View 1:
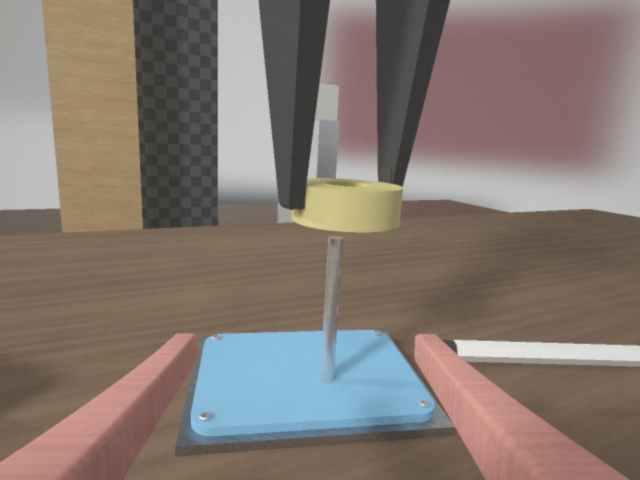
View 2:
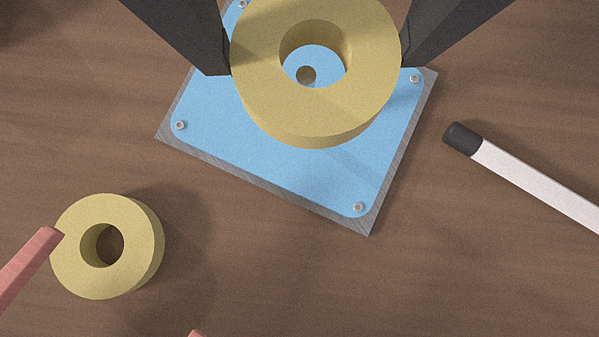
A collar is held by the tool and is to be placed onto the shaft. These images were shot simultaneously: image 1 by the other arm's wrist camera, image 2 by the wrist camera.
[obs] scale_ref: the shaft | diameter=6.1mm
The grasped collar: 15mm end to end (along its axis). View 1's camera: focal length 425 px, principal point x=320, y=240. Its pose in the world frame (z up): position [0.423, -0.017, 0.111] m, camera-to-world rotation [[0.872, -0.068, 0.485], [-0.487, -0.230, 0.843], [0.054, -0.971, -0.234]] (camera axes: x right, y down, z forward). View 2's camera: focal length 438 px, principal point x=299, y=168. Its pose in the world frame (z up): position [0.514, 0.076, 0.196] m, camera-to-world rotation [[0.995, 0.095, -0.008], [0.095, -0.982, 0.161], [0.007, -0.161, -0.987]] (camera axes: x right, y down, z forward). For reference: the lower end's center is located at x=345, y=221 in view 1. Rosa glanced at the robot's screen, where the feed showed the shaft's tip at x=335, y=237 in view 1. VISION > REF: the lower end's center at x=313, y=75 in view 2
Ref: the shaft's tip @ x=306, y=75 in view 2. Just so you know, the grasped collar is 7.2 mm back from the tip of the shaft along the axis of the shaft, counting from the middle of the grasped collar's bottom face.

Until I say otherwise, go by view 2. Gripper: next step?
It's lined up and straight, so guide it straight on.
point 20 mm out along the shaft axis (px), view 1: x=339, y=188
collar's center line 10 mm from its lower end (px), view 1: x=346, y=196
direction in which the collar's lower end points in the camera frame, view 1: [-0.06, 0.97, 0.23]
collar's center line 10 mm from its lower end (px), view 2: x=314, y=60
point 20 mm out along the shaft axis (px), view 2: x=307, y=45
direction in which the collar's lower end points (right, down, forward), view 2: [-0.01, 0.16, 0.99]
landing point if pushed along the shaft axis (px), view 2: x=312, y=84
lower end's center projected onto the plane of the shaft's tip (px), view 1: x=343, y=238
